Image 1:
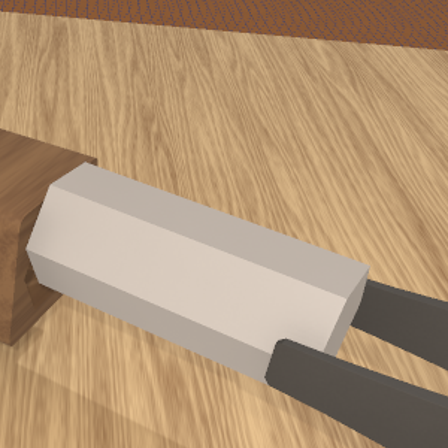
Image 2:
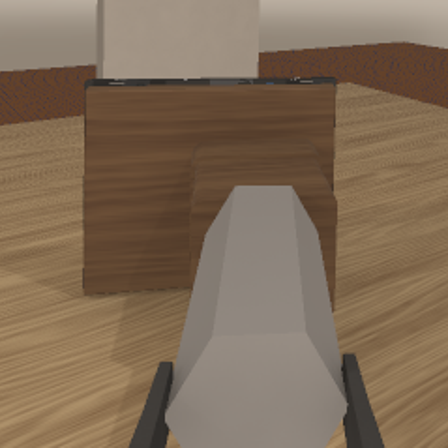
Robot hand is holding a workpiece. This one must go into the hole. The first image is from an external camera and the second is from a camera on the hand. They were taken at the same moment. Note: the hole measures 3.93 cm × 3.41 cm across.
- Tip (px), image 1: [61, 223]
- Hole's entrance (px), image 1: [54, 251]
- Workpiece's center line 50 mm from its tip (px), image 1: [213, 284]
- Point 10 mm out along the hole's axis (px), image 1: [83, 261]
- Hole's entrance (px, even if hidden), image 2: [265, 261]
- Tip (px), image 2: [262, 232]
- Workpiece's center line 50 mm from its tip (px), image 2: [260, 315]
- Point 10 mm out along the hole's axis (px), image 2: [267, 275]
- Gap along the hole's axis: 2 mm
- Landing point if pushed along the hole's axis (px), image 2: [261, 230]
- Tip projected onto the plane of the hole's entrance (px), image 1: [56, 221]

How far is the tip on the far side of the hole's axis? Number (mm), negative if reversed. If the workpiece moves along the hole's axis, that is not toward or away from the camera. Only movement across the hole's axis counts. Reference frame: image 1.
-7

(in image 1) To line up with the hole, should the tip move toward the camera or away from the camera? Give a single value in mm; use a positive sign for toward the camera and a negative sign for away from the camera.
-7

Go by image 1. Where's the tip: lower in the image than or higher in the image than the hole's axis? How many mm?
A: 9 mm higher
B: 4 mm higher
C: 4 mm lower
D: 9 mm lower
A

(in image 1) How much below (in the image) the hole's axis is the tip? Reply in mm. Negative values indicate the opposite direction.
-9

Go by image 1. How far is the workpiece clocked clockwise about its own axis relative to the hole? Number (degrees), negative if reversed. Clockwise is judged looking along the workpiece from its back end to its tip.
0

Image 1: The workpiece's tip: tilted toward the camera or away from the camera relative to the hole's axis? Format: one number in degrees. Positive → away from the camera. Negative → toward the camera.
4

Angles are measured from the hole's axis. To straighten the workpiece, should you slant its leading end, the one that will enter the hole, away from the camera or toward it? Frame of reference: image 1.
toward

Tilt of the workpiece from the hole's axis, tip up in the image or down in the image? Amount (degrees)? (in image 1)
Up, 3 degrees

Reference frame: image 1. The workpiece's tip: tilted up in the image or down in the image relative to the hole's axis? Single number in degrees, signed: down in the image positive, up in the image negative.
-3
